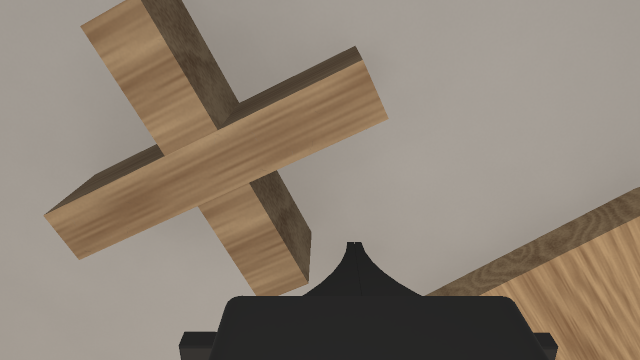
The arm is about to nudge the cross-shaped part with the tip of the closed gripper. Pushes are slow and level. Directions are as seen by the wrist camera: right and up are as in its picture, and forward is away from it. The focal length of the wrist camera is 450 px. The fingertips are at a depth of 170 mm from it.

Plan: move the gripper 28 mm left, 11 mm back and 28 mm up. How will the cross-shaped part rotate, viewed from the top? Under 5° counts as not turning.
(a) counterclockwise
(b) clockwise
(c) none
b
